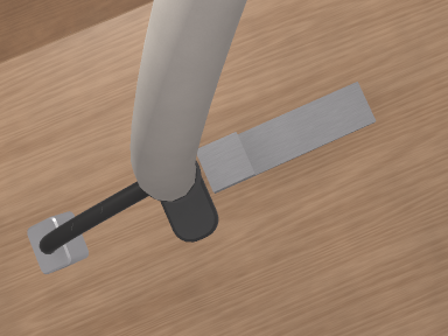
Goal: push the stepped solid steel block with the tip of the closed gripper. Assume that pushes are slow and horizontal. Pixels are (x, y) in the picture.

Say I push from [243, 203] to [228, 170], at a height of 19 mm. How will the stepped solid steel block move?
It slides, and turns clockwise by about 20° (seen from above).

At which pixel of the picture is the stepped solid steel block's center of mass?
[265, 146]
